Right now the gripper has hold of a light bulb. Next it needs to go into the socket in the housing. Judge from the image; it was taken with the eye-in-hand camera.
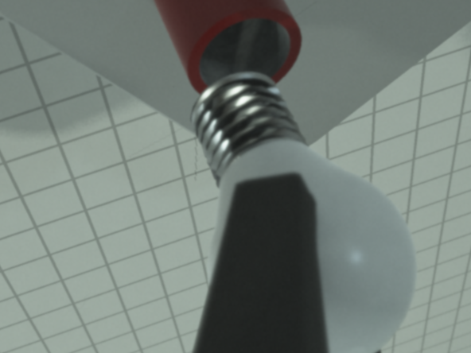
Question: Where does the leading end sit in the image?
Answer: [234, 105]
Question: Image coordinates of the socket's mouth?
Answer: [245, 57]
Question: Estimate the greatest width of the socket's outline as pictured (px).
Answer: 97 px
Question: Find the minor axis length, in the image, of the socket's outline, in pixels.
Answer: 66 px
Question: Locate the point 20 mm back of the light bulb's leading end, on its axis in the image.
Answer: [291, 227]
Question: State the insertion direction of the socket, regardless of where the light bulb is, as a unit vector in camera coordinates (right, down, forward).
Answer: [-0.32, -0.79, 0.52]
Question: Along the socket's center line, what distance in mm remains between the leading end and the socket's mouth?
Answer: 8 mm
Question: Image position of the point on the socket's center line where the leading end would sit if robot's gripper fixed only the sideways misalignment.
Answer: [266, 99]
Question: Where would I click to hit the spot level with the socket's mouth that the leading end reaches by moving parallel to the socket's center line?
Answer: [213, 62]
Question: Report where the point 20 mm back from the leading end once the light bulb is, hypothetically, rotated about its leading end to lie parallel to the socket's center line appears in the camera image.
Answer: [291, 227]
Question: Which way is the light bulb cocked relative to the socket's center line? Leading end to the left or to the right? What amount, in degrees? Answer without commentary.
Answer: 0 deg
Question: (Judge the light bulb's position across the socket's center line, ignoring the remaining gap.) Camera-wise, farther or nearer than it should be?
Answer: Nearer
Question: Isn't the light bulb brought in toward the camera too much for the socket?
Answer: Yes
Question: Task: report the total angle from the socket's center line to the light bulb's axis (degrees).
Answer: 0 deg
